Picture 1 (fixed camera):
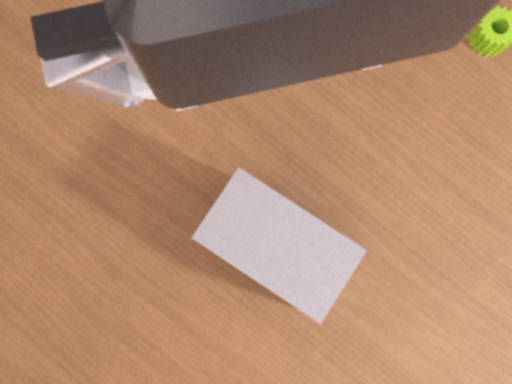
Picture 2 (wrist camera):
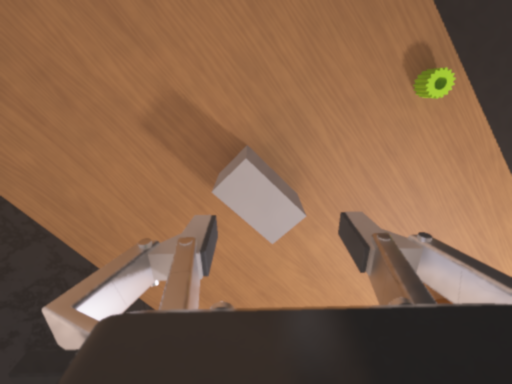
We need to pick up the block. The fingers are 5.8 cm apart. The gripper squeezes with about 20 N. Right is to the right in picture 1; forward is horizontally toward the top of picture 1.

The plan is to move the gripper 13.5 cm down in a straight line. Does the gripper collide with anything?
No
